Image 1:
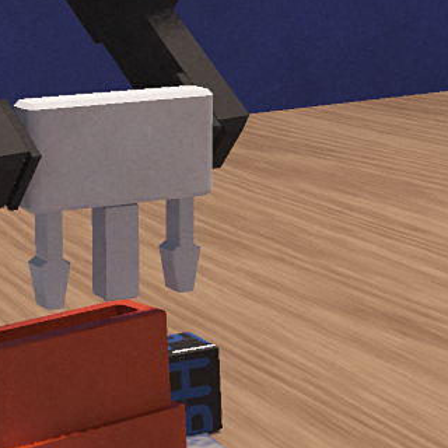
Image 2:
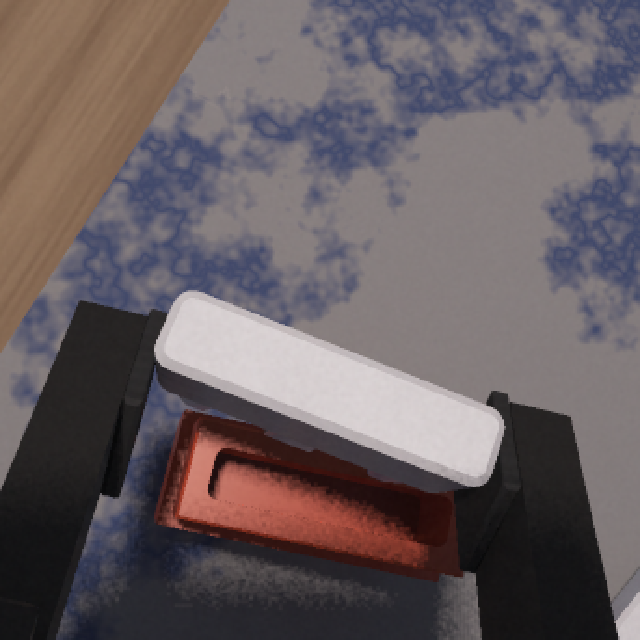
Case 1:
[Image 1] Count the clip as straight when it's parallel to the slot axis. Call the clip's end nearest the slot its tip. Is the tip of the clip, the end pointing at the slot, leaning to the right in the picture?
No
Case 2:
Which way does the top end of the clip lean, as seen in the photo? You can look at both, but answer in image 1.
Right
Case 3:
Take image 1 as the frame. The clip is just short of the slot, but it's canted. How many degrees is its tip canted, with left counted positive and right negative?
+3°
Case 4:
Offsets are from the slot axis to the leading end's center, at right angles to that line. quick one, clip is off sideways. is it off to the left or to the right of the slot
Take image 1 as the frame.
to the right
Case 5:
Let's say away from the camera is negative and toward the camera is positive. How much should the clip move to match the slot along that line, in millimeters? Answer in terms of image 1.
-2.5 mm
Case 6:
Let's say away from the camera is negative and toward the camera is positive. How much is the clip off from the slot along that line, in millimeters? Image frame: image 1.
+2.5 mm
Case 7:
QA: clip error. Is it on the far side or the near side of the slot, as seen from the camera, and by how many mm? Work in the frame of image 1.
Near side, 2.5 mm
